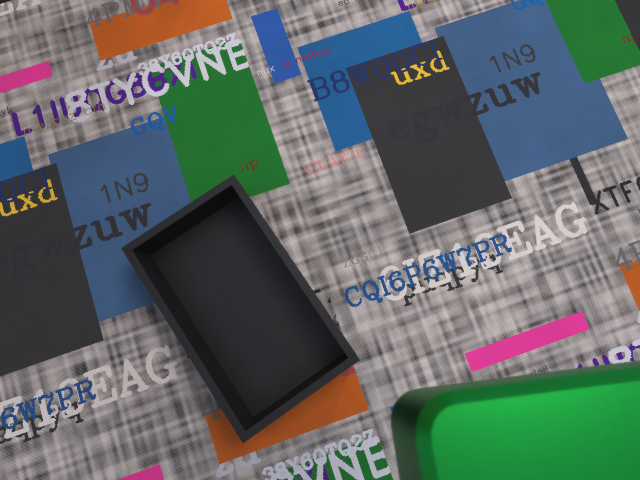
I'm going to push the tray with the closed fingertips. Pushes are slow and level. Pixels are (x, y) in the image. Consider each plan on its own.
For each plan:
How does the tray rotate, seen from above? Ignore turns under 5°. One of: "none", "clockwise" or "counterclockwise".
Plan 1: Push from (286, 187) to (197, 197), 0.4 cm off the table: counterclockwise
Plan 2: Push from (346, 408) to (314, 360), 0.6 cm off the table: none
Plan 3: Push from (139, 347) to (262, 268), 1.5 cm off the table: clockwise
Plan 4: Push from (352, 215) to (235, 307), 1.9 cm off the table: none
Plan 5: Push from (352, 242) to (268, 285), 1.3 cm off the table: none
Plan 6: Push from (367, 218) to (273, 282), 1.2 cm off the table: none
